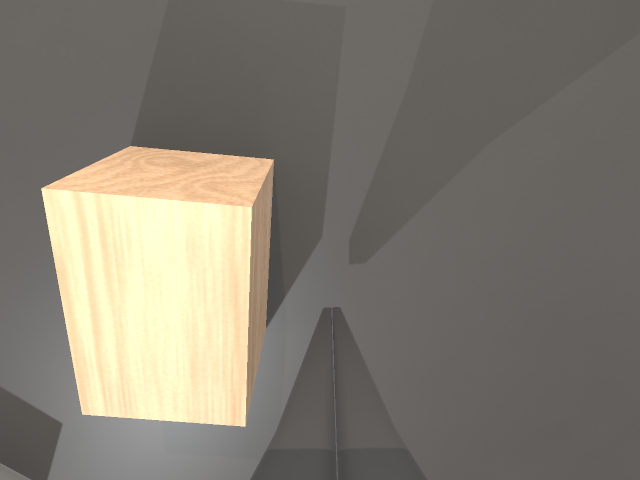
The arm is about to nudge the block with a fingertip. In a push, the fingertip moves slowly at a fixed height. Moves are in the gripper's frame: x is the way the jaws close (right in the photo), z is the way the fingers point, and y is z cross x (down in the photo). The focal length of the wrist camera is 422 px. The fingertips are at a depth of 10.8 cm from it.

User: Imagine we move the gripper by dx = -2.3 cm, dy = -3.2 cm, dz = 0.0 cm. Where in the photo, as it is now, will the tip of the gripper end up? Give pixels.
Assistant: (226, 199)

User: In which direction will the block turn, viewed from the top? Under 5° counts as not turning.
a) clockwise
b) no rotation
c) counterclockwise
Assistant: c

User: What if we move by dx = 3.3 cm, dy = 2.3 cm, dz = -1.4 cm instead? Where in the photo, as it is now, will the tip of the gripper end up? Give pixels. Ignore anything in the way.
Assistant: (470, 426)

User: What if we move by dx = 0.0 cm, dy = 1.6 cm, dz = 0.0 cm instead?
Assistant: (333, 366)

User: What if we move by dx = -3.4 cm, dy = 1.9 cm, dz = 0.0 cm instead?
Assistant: (210, 377)

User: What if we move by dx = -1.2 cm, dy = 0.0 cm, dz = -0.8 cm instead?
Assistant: (281, 336)

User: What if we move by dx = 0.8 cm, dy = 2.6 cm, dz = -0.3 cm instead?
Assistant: (365, 401)

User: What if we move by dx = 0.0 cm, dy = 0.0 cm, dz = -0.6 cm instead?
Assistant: (332, 330)
